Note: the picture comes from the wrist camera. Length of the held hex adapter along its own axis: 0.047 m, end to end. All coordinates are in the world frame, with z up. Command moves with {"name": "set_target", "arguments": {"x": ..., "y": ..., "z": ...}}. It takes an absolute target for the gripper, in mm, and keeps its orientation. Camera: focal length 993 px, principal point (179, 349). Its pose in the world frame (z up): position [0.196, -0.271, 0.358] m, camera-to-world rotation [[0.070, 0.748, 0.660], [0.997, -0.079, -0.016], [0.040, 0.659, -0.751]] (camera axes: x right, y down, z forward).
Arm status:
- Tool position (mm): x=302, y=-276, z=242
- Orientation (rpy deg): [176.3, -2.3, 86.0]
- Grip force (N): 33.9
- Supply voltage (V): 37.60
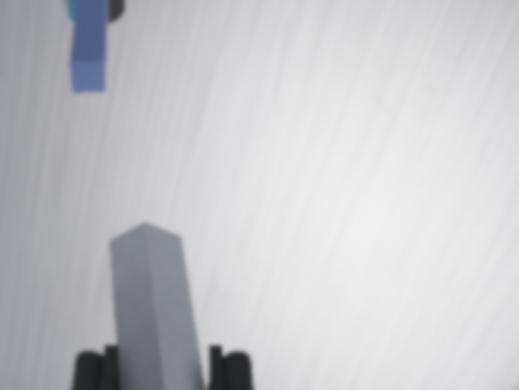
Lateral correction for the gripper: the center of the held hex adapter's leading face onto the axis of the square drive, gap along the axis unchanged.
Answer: {"name": "set_target", "arguments": {"x": 282, "y": -285, "z": 242}}

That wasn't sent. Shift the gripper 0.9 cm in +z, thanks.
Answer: {"name": "set_target", "arguments": {"x": 302, "y": -276, "z": 251}}
